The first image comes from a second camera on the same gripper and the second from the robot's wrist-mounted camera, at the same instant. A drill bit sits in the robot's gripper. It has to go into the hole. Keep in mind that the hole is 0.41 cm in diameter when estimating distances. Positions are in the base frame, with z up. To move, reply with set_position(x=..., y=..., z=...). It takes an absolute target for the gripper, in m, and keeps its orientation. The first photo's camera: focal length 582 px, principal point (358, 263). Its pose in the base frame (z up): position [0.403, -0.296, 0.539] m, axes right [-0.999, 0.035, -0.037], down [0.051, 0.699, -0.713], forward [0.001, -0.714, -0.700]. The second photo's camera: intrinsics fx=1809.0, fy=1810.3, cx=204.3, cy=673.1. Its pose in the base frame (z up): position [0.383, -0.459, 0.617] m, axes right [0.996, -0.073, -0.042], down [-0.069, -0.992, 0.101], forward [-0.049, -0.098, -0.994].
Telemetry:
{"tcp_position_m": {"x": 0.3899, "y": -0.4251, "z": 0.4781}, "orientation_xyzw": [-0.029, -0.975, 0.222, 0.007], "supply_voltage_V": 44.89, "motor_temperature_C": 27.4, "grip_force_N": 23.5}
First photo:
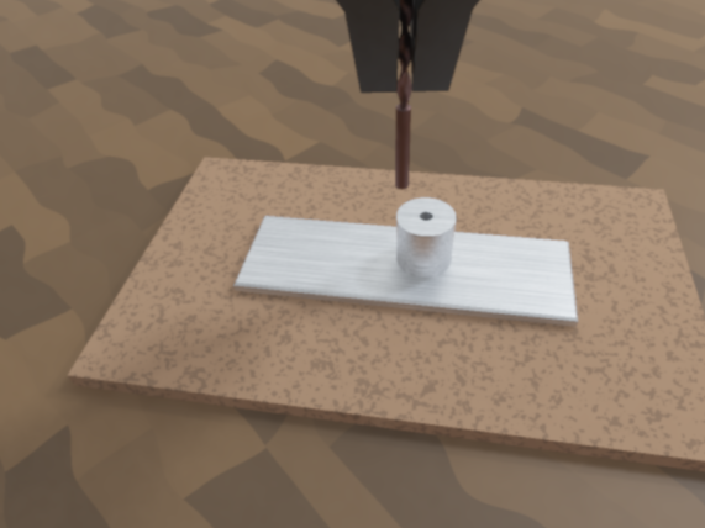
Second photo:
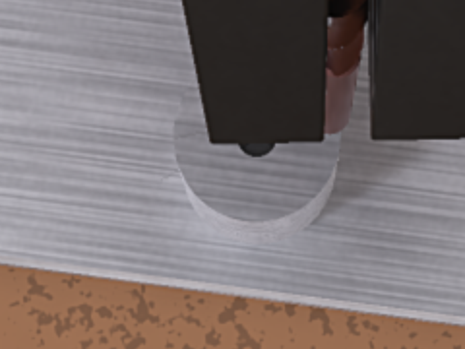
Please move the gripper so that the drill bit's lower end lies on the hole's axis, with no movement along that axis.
set_position(x=0.3829, y=-0.4245, z=0.4781)

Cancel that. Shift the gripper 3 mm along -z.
set_position(x=0.3899, y=-0.4251, z=0.4751)

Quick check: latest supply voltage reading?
44.89 V
